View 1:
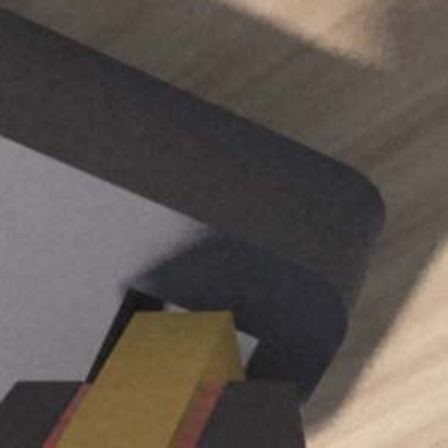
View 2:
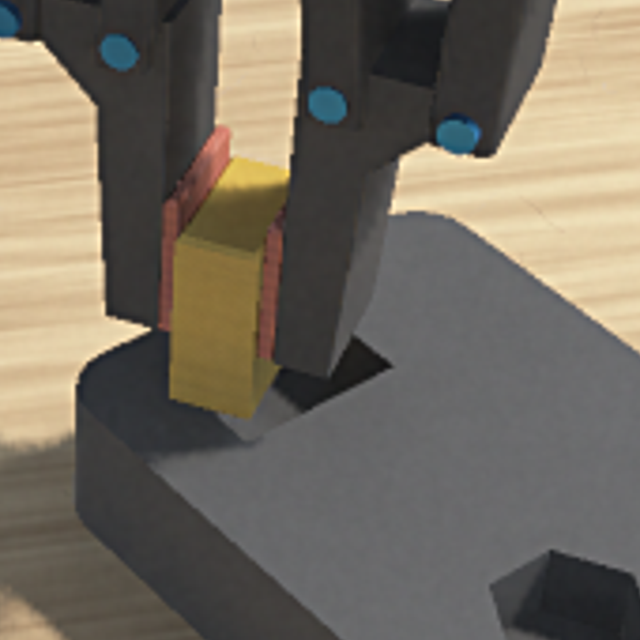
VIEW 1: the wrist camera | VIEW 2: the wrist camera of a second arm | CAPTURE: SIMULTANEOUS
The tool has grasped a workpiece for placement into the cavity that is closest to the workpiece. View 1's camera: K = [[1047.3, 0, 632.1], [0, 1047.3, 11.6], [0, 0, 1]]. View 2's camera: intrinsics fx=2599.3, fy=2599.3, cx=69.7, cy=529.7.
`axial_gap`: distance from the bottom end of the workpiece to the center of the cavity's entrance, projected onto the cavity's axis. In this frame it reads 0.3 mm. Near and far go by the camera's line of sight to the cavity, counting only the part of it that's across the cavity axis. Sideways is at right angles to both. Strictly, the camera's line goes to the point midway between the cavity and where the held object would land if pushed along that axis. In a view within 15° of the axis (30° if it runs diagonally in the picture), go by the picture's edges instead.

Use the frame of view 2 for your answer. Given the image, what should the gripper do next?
Roll the workpiece 30° clockwise, as seen from its tail end. Shift the workpiece 5.9 mm right. Then push it straight in.
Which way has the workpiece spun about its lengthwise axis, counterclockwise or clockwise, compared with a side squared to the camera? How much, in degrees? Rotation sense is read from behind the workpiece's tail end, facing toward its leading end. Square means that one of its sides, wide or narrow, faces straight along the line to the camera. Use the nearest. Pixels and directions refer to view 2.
19° clockwise
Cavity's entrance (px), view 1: (161, 384)
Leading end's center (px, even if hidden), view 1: (201, 370)
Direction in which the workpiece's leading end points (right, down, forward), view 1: [-0.02, -0.43, 0.90]
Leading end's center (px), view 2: (235, 368)
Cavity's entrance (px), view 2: (280, 369)
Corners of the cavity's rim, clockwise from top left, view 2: (166, 373), (312, 301), (394, 366), (247, 442)
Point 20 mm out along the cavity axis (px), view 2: (291, 248)
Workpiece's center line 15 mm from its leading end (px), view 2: (241, 277)
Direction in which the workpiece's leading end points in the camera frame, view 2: [0.00, 0.72, 0.69]
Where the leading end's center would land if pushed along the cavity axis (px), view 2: (235, 370)
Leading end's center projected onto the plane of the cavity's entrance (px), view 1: (202, 368)
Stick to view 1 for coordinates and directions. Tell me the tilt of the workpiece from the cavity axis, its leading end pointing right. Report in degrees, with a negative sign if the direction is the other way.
-1
